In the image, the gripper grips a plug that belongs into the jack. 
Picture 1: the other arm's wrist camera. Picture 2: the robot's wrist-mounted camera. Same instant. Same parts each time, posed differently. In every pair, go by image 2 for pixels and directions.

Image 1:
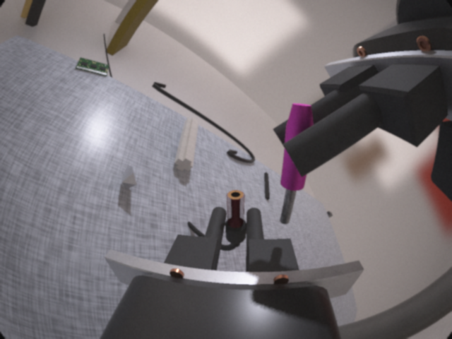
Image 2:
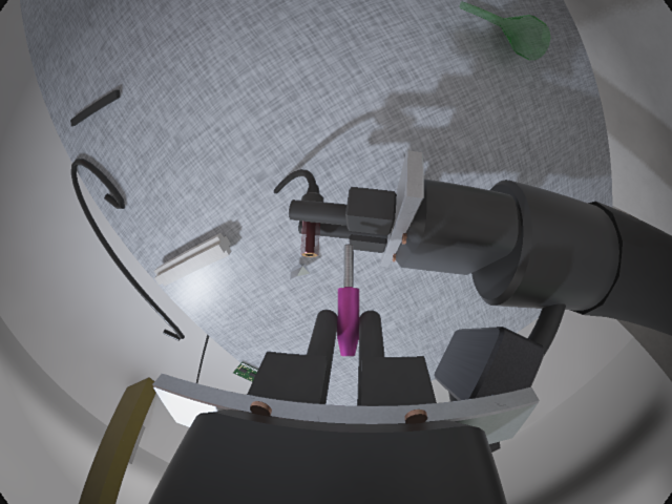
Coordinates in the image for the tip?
(348, 244)

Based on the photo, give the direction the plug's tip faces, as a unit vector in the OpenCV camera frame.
[0.01, -0.96, 0.26]

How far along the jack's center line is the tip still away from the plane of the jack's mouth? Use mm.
1 mm

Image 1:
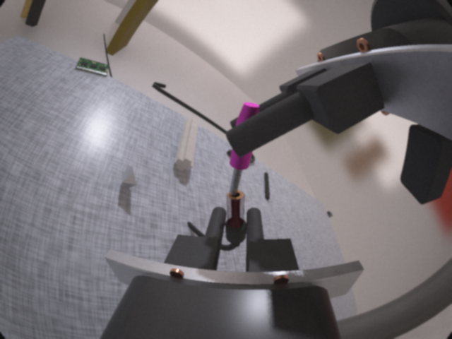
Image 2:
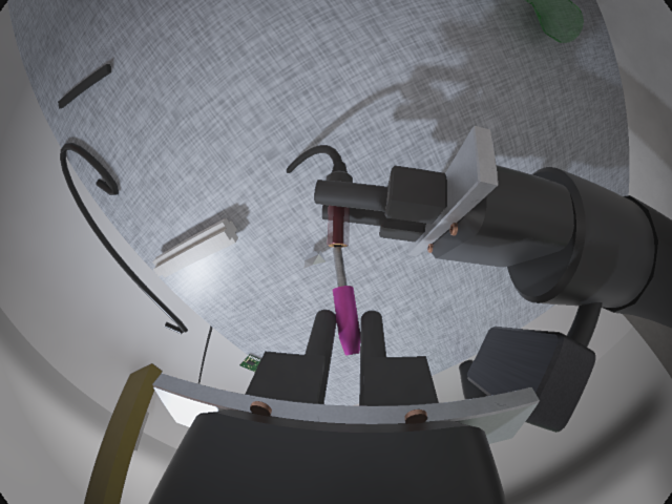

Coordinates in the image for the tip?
(336, 247)

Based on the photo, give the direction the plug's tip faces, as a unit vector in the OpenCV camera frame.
[-0.13, -0.92, 0.37]

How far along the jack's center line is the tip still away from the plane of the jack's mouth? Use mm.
0 mm

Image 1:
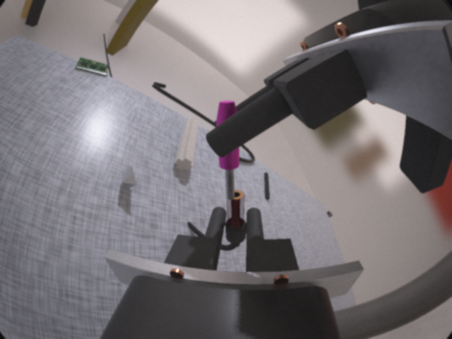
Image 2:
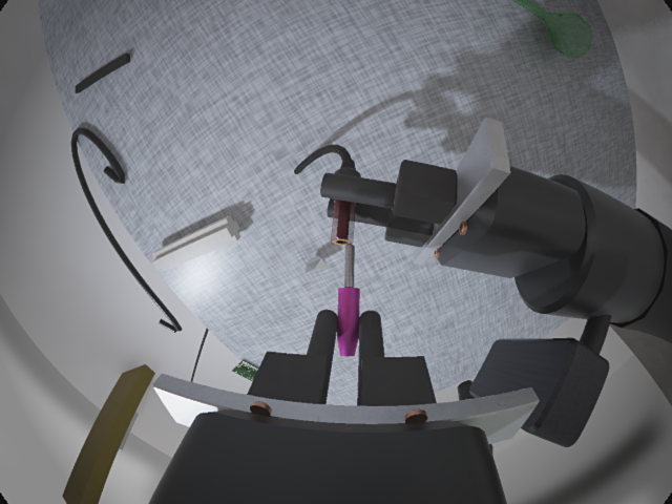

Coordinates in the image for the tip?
(349, 244)

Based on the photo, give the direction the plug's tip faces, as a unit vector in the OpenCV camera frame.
[0.03, -0.96, 0.26]

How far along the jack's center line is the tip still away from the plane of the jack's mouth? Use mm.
0 mm

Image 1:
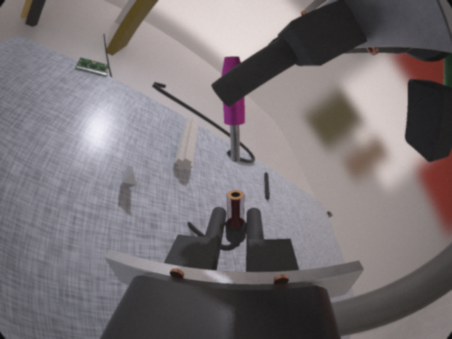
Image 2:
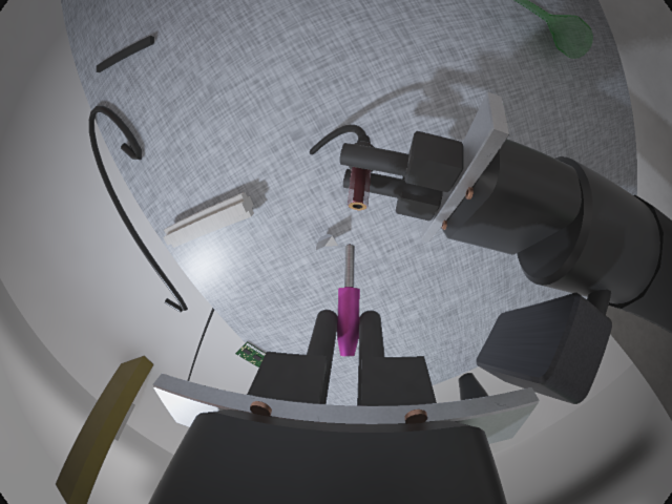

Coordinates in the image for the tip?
(349, 244)

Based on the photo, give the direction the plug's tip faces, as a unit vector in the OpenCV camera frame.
[0.03, -0.96, 0.26]

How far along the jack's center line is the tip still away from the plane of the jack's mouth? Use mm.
18 mm

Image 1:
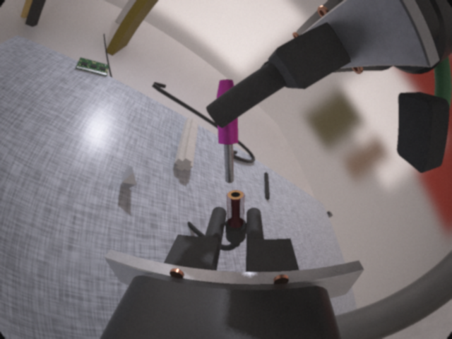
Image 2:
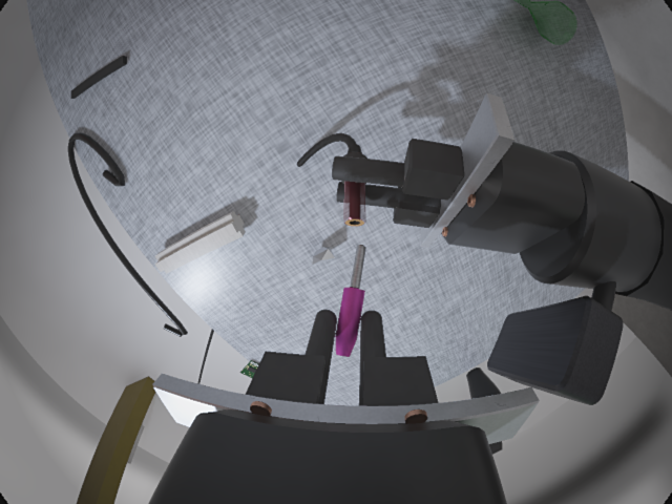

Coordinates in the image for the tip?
(361, 245)

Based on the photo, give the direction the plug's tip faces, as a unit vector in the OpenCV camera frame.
[0.18, -0.96, 0.23]

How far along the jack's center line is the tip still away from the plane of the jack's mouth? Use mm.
9 mm
